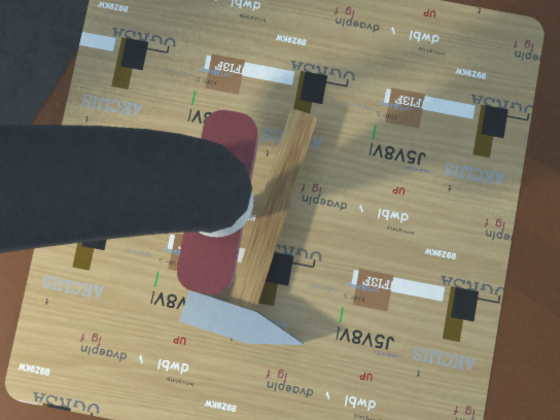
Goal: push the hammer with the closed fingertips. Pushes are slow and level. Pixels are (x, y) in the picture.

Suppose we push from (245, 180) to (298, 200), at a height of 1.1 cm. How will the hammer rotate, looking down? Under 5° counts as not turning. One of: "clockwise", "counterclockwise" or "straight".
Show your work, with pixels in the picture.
In the picture, it goes mostly right.
The center of mass is at (237, 309).
The push's line passes above the center of mass.
Pushing right, above the center of mass, turns it clockwise.
Answer: clockwise
